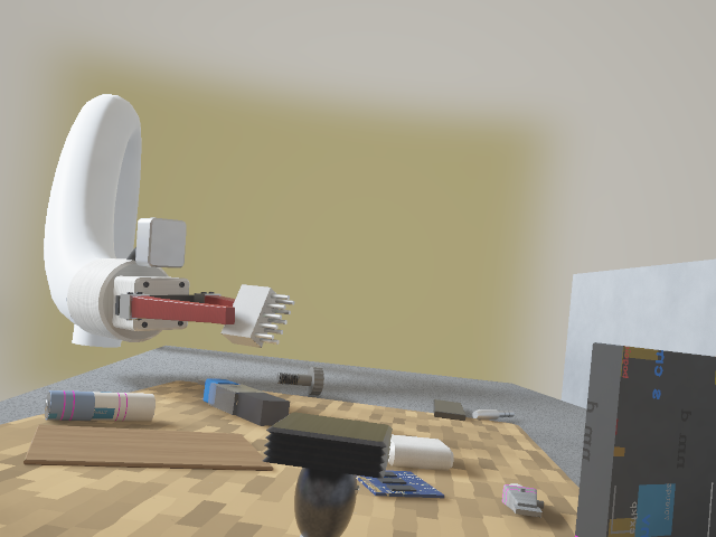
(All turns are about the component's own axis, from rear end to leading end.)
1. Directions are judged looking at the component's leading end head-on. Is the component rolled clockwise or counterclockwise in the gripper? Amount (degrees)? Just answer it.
31 degrees clockwise
